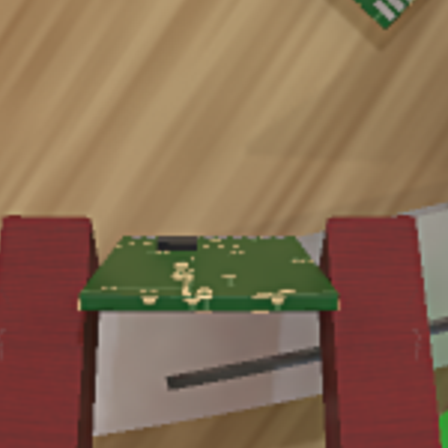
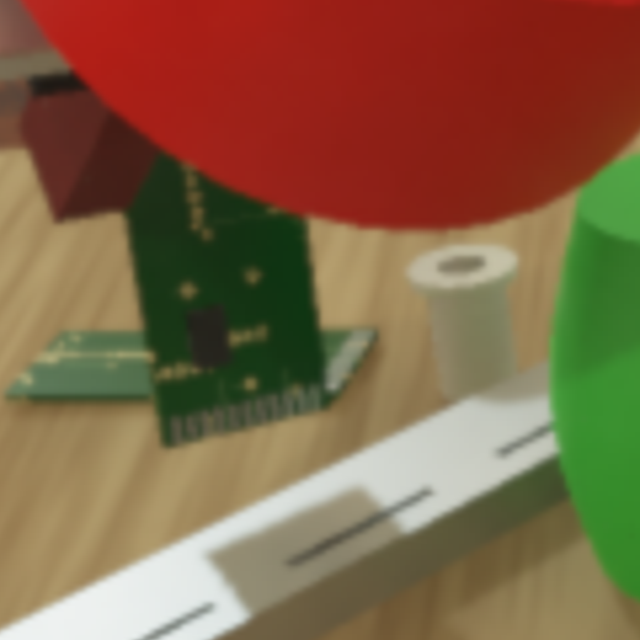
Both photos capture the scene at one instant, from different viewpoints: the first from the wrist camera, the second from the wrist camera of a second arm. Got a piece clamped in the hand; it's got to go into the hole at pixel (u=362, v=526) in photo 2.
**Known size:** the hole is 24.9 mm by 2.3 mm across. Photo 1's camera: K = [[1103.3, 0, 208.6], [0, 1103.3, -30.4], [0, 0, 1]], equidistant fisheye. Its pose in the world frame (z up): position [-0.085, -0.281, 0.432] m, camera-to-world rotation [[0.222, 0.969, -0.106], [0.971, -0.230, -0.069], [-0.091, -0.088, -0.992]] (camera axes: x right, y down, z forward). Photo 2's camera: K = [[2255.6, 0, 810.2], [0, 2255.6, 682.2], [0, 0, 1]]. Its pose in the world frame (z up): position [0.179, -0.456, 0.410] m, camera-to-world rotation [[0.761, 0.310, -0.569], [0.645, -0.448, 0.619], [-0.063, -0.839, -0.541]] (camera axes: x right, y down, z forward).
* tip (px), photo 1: [209, 241]
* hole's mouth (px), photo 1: [246, 368]
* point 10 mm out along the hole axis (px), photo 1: [242, 387]
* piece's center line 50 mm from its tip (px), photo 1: [209, 296]
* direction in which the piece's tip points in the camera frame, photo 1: [0.00, 0.14, 0.99]
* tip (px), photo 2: [247, 427]
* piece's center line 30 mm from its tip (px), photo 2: [216, 210]
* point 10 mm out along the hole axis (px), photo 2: [349, 459]
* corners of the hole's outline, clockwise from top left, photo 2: [282, 562], [426, 487], [438, 491], [293, 567]
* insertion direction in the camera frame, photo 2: [0.06, 0.84, 0.54]
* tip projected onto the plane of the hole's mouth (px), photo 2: [260, 484]
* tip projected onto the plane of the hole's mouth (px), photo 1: [214, 232]

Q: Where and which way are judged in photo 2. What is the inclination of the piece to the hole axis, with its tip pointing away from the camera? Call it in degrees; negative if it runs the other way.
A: -4.6

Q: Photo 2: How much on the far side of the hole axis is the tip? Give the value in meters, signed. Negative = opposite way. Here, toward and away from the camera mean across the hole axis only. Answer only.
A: 0.0179

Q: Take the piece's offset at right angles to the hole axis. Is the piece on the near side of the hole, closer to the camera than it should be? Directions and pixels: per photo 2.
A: No

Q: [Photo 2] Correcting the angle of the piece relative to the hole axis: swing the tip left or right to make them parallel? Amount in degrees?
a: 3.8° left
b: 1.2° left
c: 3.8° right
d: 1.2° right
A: c

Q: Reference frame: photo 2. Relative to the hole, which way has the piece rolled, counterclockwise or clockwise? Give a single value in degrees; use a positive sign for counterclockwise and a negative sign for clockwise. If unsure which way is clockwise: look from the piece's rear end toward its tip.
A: -12.7

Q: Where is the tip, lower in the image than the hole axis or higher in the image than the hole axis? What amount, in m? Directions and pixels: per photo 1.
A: higher, 0.0211 m

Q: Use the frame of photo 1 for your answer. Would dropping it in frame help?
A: Yes
